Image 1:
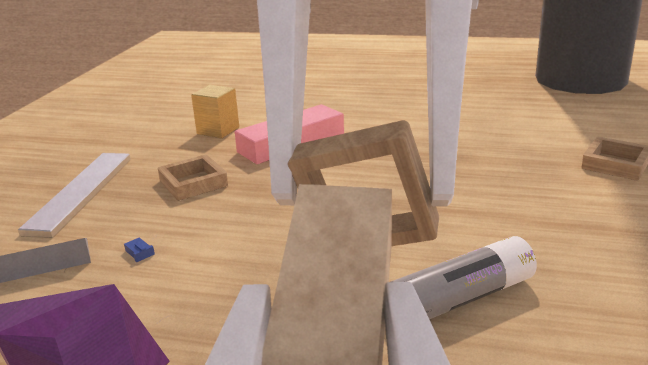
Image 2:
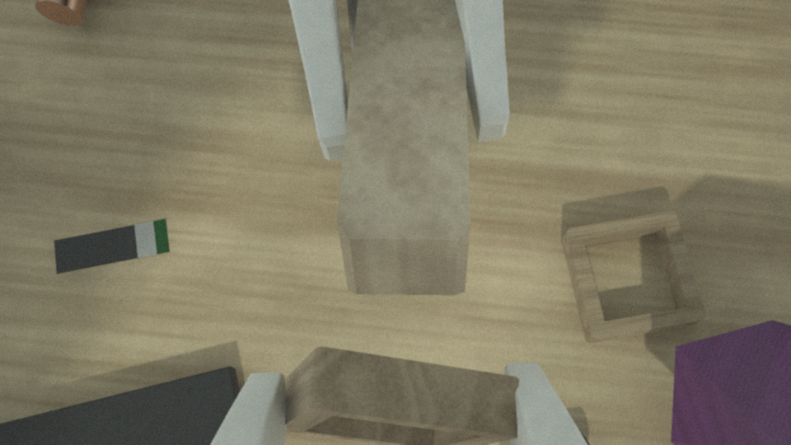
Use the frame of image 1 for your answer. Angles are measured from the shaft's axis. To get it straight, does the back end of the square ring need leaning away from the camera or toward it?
Toward the camera
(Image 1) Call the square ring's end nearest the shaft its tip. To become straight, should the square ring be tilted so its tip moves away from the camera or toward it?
It should be tilted so its tip moves away from the camera.
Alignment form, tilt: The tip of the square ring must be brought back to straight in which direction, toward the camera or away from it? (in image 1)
The tip must be brought back 13° away from the camera.
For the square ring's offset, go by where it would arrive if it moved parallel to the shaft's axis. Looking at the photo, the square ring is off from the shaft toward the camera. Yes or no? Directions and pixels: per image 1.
No
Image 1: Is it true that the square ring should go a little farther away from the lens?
No
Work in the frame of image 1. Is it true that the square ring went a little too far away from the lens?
Yes
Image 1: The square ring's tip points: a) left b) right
a
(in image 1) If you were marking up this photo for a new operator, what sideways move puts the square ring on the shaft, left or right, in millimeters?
Left, 3.4 mm
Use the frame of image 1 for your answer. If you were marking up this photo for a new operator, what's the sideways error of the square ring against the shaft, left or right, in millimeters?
Right, 3.4 mm
